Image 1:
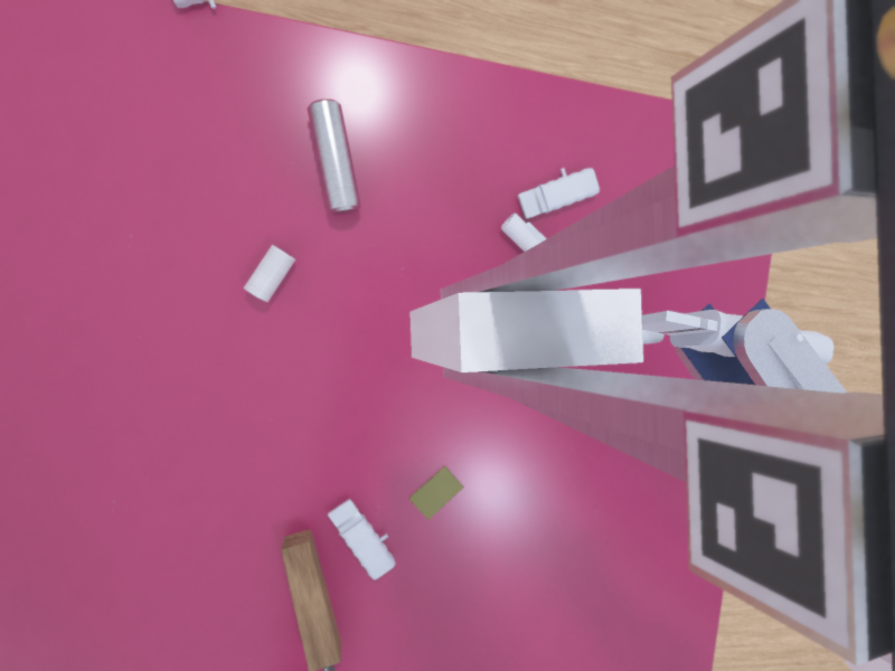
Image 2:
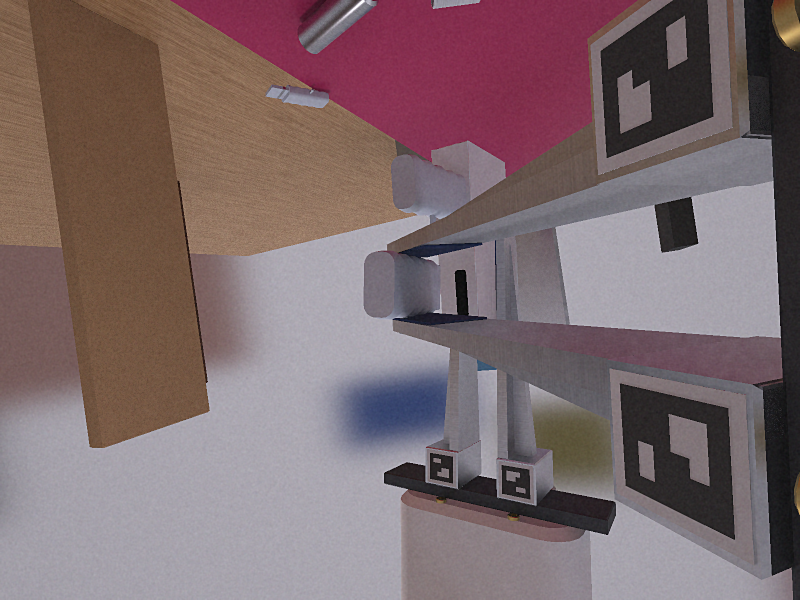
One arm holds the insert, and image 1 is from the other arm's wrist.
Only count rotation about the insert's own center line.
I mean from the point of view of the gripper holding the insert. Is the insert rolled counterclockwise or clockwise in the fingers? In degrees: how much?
4.3° clockwise
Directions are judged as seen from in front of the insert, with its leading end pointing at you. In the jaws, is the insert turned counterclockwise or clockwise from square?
Counterclockwise
